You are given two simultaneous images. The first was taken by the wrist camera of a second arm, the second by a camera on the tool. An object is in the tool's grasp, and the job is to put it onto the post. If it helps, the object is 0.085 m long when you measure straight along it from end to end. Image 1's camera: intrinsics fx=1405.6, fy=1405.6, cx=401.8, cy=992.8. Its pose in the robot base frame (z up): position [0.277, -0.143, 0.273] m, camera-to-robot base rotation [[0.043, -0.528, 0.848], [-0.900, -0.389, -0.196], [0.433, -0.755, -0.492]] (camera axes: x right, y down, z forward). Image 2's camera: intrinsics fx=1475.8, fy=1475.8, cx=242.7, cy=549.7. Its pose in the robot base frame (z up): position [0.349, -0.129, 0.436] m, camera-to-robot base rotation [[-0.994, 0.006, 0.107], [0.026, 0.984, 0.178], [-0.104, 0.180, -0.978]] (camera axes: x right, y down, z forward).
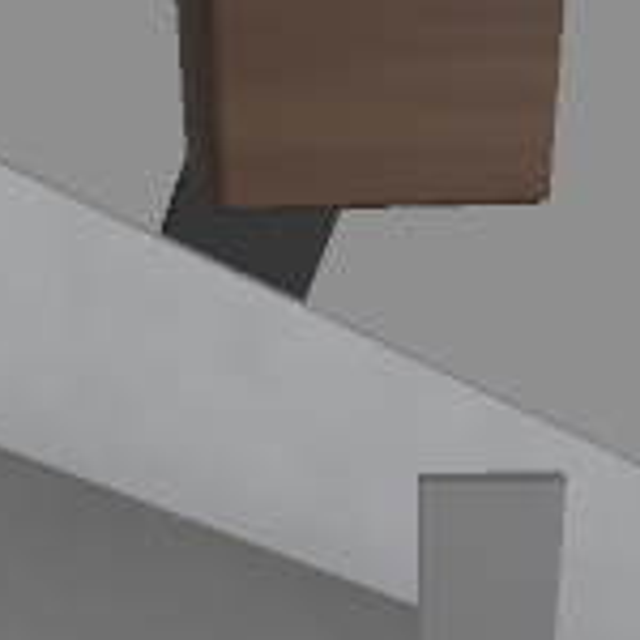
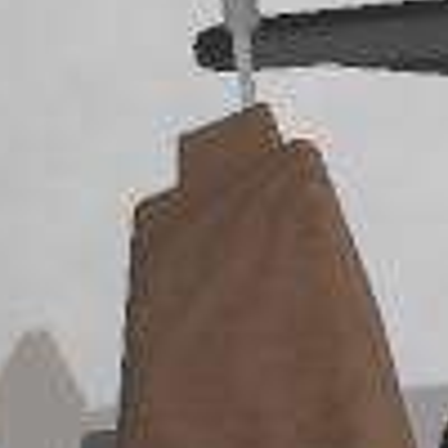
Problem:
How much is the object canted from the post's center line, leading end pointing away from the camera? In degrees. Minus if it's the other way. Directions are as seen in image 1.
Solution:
1
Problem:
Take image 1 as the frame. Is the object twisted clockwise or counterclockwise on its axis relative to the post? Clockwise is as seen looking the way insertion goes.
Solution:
Counterclockwise
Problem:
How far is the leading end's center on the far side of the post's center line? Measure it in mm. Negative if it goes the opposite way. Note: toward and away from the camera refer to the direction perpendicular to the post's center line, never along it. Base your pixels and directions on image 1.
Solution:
0.4
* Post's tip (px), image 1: [492, 476]
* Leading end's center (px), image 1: [364, 190]
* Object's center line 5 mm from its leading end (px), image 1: [364, 82]
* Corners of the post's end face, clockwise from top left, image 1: [418, 473], [563, 471], [567, 480], [419, 482]
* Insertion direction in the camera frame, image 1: [0.00, 0.79, 0.62]
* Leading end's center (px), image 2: [251, 192]
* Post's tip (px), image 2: [245, 79]
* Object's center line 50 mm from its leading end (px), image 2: [274, 408]
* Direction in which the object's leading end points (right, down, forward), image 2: [-0.03, -0.56, 0.83]
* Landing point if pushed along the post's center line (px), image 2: [247, 143]
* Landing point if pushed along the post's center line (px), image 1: [368, 473]
